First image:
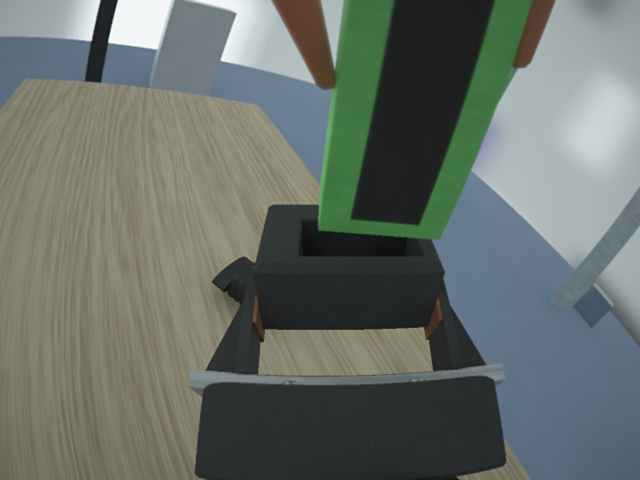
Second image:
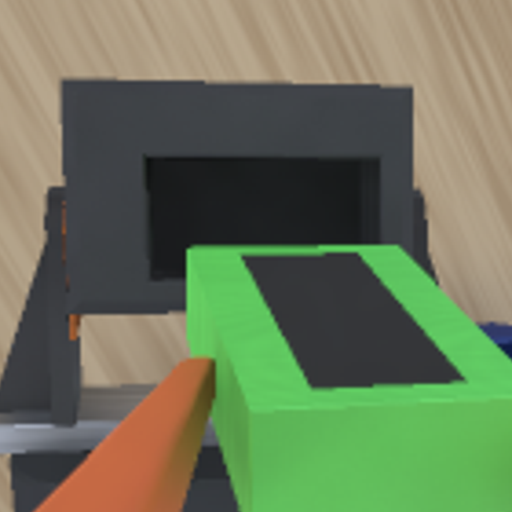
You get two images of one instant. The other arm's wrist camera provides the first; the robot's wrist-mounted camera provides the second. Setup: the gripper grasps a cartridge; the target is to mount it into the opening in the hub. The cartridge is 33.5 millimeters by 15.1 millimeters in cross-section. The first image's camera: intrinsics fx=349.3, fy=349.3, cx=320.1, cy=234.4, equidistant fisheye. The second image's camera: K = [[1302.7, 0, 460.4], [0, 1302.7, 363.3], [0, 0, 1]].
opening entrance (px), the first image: (359, 235)
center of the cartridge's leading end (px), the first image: (378, 216)
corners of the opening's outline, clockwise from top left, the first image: (301, 219), (410, 219), (423, 254), (298, 255)
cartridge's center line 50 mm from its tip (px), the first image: (424, 39)
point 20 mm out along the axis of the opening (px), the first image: (363, 181)
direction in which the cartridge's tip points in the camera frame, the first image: [-0.10, 0.69, 0.72]
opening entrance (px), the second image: (266, 219)
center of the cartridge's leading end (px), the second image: (293, 291)
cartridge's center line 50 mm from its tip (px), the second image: (360, 402)
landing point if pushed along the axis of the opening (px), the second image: (286, 284)
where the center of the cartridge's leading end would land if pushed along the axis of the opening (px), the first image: (373, 256)
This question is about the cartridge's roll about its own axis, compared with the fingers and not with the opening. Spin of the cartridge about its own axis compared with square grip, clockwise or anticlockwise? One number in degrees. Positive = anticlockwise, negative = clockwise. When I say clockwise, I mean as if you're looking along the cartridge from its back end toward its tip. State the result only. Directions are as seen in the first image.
-3.5
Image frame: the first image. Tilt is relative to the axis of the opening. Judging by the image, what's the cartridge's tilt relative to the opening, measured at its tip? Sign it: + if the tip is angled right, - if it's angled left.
-7.3°
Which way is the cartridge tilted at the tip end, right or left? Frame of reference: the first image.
Left
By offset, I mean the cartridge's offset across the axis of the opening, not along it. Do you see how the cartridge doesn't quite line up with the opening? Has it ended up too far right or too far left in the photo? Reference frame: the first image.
It's ended up too far right.
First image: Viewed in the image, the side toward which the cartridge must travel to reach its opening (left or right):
Left
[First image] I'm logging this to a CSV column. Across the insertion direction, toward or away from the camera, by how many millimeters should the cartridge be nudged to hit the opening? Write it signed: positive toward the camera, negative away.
-10.3
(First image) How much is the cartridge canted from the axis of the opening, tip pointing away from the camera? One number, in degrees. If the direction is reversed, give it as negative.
10.1
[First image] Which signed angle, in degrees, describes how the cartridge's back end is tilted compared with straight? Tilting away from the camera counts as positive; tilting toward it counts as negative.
-10.1°
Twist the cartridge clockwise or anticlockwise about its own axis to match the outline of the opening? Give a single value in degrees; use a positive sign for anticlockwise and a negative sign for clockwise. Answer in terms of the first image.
0.2
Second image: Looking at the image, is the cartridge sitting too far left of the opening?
No
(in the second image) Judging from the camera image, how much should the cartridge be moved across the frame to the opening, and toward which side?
3.3 mm toward the left
